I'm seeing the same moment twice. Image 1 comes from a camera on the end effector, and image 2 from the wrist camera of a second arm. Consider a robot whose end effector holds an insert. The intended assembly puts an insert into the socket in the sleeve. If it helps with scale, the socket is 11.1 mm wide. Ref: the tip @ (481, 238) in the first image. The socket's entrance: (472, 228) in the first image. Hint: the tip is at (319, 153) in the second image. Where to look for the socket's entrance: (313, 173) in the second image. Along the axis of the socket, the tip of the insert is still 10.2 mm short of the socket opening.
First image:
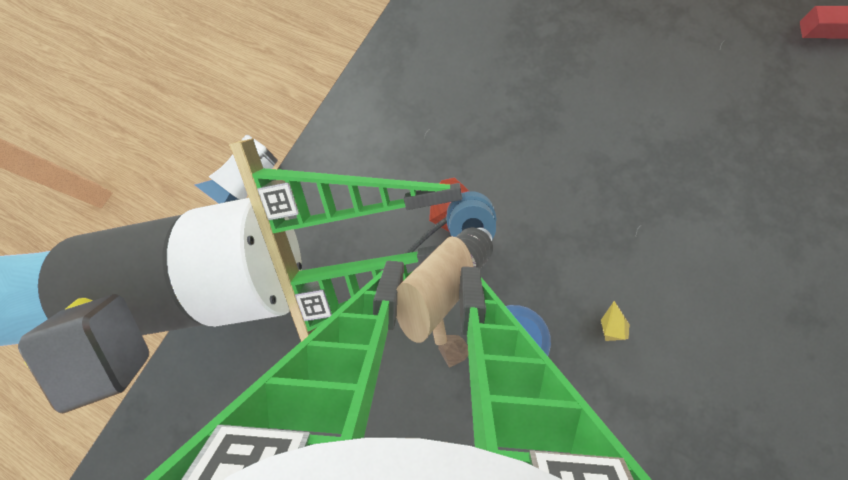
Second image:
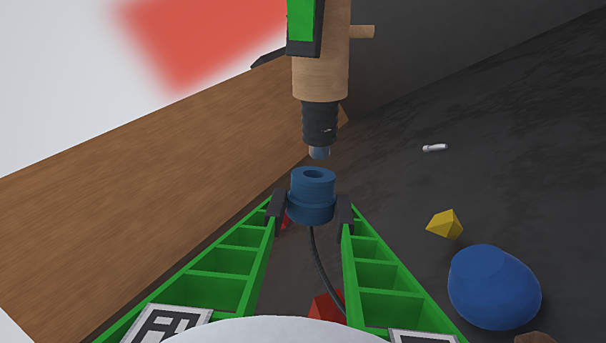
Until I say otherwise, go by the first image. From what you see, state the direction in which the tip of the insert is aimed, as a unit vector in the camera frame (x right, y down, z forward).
[0.41, -0.32, 0.85]
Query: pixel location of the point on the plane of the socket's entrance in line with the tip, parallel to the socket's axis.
(479, 231)
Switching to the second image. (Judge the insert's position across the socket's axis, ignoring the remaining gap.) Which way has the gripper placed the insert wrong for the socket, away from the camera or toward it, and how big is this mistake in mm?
Away from the camera, 3 mm.
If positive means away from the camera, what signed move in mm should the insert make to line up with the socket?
-3 mm
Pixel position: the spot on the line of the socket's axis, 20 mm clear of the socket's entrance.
(317, 136)
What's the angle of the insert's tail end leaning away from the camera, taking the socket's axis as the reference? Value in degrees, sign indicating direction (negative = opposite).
-21.2
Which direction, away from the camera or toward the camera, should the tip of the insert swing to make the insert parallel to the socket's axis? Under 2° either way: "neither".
Toward
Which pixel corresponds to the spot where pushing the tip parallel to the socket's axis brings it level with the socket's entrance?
(317, 172)
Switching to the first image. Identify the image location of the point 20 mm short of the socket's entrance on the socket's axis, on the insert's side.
(475, 243)
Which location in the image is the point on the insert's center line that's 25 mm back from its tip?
(463, 257)
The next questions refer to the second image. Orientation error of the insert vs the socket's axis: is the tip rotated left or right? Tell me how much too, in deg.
Right, 4.3°
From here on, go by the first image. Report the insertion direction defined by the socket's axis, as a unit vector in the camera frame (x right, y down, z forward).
[0.04, -0.36, 0.93]
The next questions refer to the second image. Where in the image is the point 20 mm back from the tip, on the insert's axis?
(319, 120)
